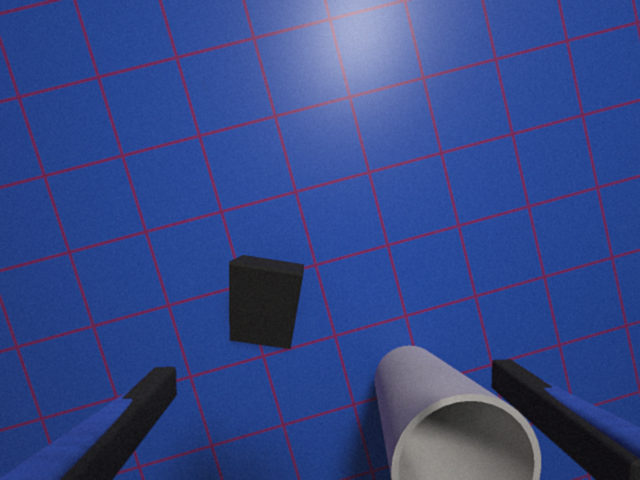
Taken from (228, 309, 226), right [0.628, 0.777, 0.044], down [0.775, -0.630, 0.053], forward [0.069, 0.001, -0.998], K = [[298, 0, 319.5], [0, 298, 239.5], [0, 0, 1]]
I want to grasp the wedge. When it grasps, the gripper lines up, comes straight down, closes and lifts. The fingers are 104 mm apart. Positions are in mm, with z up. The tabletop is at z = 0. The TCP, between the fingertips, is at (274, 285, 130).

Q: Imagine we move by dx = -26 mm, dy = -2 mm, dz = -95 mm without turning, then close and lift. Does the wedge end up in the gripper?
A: No.

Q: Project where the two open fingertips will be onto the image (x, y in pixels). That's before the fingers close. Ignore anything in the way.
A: (213, 274) and (375, 273)

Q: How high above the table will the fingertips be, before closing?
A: 35 mm

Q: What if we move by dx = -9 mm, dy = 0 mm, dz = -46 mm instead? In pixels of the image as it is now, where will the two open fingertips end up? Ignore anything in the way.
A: (206, 316) and (422, 313)

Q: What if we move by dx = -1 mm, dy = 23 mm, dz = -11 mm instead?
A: (238, 321) and (517, 317)
